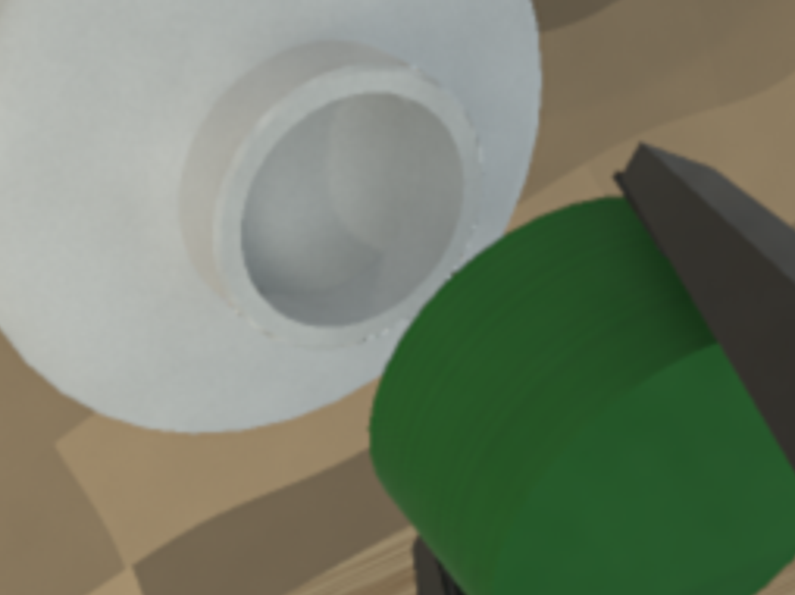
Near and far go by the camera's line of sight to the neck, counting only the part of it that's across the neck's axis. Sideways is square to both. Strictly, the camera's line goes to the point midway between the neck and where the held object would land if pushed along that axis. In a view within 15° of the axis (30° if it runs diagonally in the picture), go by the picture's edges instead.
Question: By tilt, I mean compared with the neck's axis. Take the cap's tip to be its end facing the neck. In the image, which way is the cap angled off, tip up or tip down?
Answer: Tip up
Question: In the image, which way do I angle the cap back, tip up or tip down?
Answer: Tip down
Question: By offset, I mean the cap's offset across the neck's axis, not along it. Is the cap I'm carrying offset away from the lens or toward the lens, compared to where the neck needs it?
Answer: It's offset away from the lens.
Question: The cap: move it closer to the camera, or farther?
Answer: Closer
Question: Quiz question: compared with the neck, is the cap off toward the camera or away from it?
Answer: Away from it
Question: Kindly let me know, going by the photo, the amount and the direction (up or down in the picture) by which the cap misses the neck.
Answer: Down, 1 mm
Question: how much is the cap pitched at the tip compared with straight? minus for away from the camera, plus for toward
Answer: +9°
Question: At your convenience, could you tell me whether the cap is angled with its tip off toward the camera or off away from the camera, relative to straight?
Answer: Toward
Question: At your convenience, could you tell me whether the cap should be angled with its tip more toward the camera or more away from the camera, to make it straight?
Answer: Away
